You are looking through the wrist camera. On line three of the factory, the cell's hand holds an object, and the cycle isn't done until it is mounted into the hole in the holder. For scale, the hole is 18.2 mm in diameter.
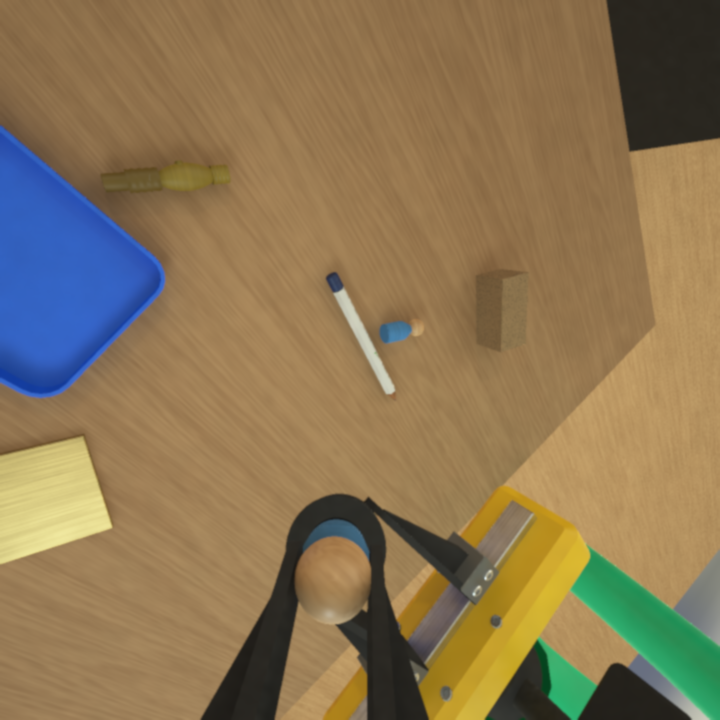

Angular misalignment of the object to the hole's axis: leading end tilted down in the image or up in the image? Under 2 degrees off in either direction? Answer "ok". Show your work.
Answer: Leading end at (335, 552)
30 mm back along its center line: (333, 574)
If it were straight, that would be at (328, 575)
The difference has a component of 1.0 px up in the image
At about 5.22 px/mm, that's 1.0 / 5.22 = 0.2 mm
Its rear end leans asin(0.2 / 30) = 0° that way
=> ok

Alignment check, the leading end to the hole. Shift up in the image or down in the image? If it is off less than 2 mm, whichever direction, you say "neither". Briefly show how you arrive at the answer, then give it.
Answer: Leading end at (335, 552), hole at (335, 548)
Gap along the axis ≈ 12.0 mm
Pushed straight in, it lands at (337, 546)
Its miss has a component of 2.5 px up in the image
Scale that way ≈ 3.49 px/mm
Offset = 2.5 / 3.49 = 0.7 mm
=> neither

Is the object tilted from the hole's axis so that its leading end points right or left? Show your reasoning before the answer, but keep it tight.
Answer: Leading end at (335, 552)
30 mm back along its center line: (333, 574)
If it were straight, that would be at (328, 575)
The difference has a component of 5.1 px right
At about 4.69 px/mm, that's 5.1 / 4.69 = 1.1 mm
Its rear end leans asin(1.1 / 30) = 2° that way, so its leading end points left
=> Left
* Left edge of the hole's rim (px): (306, 548)
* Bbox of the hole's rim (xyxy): [307, 517, 364, 580]
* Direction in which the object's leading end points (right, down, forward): [-0.04, 0.30, 0.95]
